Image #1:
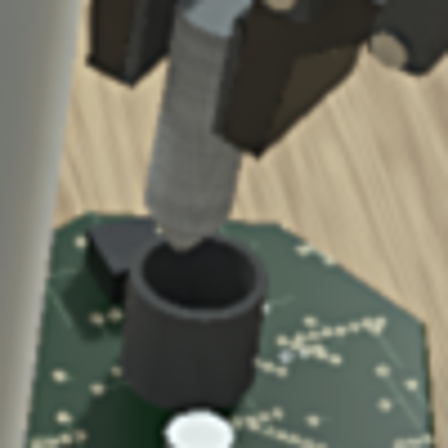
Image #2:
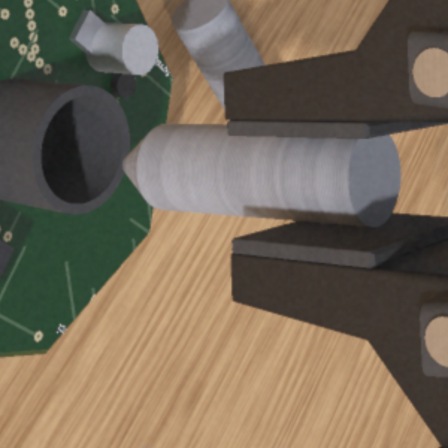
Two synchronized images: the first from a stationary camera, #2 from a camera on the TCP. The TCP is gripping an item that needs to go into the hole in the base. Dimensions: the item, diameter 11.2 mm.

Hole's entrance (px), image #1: (199, 273)
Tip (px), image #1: (180, 241)
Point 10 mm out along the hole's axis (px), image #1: (206, 212)
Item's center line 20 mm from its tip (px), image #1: (203, 121)
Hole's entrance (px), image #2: (83, 149)
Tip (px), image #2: (129, 164)
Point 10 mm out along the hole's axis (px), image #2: (136, 157)
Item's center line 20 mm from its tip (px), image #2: (246, 170)
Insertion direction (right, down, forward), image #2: [-0.80, -0.02, 0.60]
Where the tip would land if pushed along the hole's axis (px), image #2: (98, 159)
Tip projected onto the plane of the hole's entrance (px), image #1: (176, 279)
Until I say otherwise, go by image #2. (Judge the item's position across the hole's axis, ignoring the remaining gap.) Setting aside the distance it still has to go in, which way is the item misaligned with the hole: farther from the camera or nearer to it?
Farther
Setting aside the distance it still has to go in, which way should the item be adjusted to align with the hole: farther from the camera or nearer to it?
Nearer
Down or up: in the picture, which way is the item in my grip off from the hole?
down
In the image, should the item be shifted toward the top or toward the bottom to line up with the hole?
Toward the top
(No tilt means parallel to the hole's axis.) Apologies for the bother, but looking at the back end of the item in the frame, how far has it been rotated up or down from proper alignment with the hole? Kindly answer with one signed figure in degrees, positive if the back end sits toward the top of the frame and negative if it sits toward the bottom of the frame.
+4°
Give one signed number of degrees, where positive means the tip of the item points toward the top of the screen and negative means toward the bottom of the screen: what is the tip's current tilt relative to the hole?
-4
